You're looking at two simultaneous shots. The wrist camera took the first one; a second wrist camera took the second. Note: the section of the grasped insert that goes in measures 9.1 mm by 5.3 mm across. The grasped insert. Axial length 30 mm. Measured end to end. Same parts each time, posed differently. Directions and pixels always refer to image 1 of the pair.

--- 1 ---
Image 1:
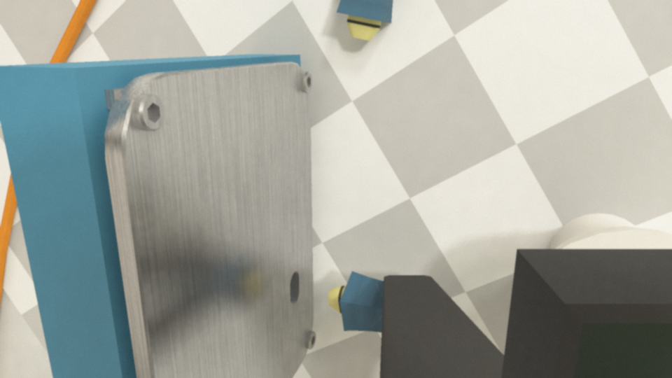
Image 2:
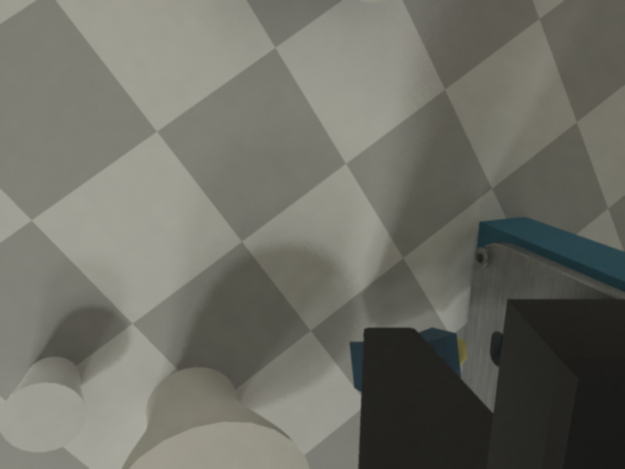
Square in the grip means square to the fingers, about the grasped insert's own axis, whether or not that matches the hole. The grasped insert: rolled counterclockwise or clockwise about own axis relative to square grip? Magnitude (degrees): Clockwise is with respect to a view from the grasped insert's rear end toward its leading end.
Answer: Counterclockwise, 18 degrees

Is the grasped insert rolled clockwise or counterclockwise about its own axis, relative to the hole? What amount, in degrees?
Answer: Counterclockwise, 18 degrees

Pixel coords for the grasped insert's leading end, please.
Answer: (330, 297)

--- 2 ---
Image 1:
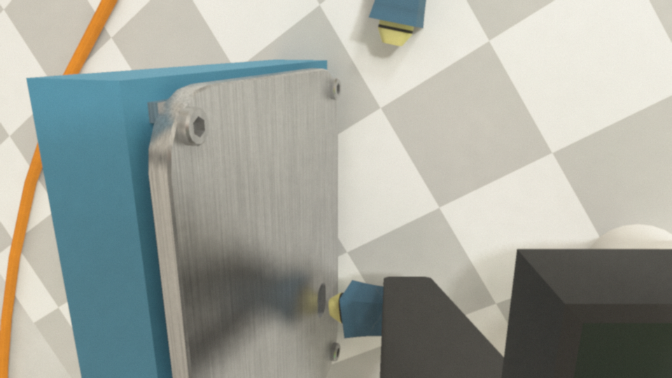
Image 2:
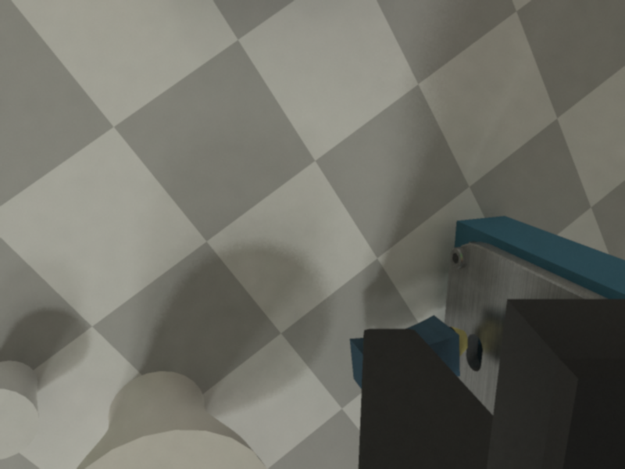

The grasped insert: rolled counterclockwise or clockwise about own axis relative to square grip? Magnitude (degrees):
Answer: 0 degrees

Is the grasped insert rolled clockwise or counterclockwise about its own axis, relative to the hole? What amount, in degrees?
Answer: 0 degrees

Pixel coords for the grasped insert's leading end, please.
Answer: (330, 307)

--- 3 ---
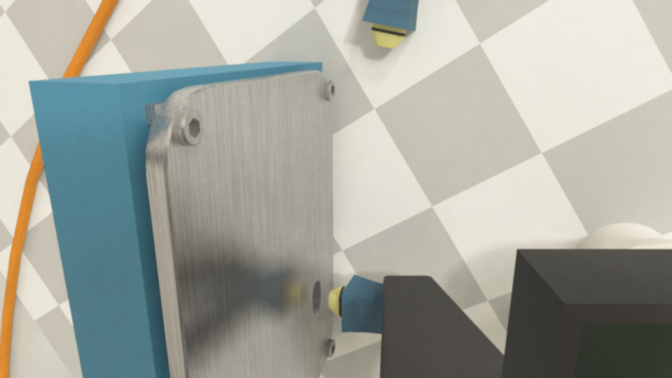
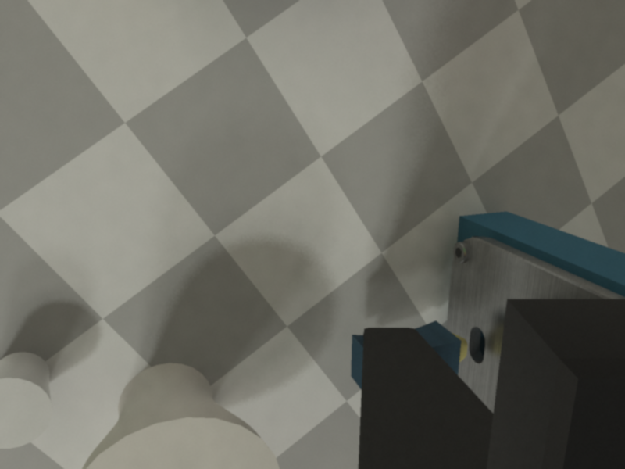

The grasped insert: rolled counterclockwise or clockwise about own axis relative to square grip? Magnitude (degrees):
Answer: 0 degrees

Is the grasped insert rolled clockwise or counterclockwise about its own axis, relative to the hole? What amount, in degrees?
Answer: 0 degrees

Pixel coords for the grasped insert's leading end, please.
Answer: (330, 299)

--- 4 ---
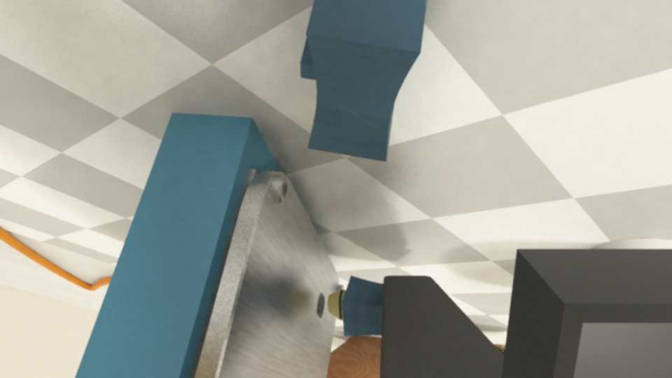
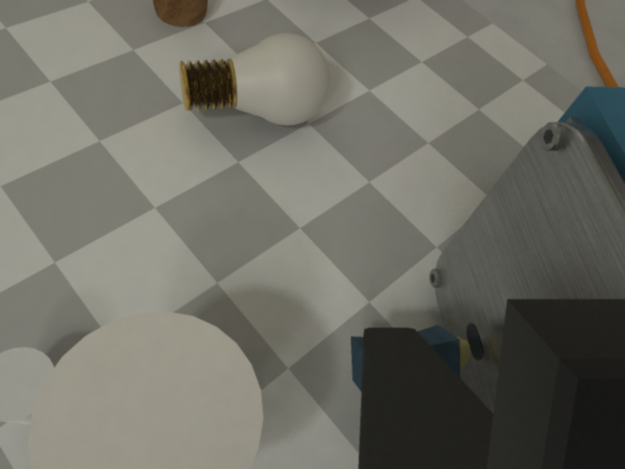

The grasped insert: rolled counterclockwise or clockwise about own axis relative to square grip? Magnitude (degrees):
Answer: Counterclockwise, 9 degrees

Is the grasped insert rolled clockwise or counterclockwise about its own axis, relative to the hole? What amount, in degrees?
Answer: Clockwise, 39 degrees

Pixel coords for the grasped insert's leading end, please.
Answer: (329, 303)

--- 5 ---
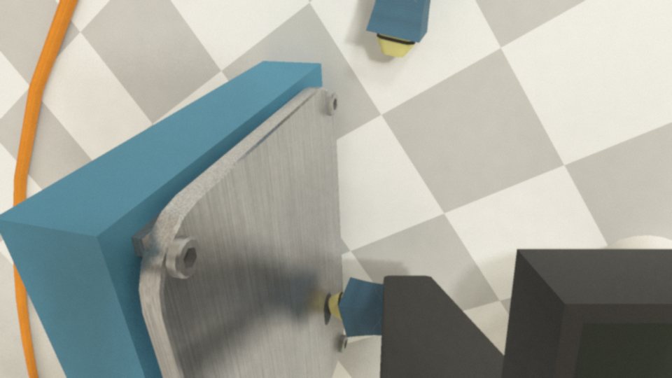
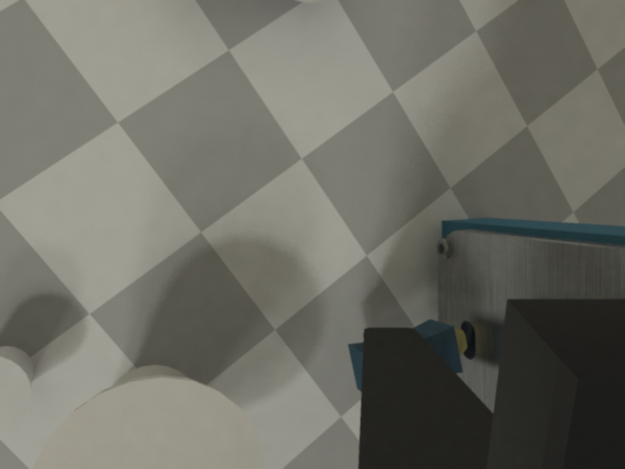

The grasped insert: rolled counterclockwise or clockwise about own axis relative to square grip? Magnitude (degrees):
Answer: Counterclockwise, 16 degrees

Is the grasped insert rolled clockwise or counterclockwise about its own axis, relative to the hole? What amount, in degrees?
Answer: Counterclockwise, 4 degrees

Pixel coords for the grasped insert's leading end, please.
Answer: (331, 305)

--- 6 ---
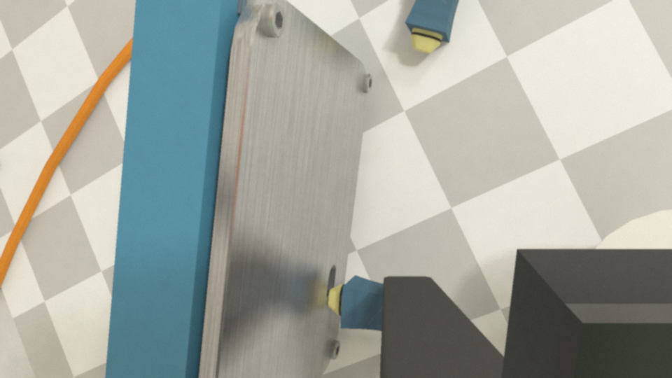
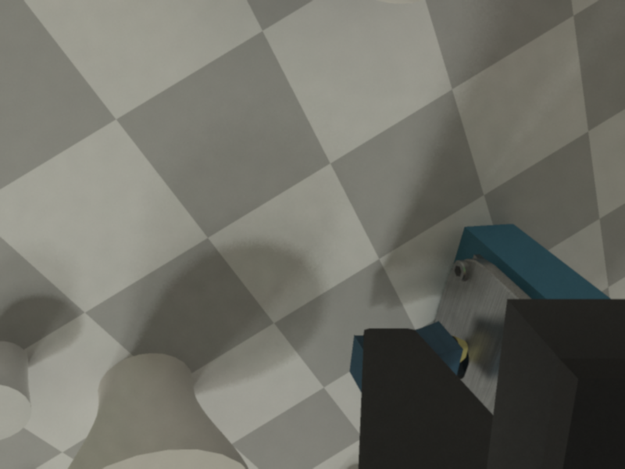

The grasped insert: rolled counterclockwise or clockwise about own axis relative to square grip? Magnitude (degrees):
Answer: Clockwise, 11 degrees

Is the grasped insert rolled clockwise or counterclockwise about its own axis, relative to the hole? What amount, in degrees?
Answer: Counterclockwise, 2 degrees

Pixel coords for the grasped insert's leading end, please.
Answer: (330, 297)
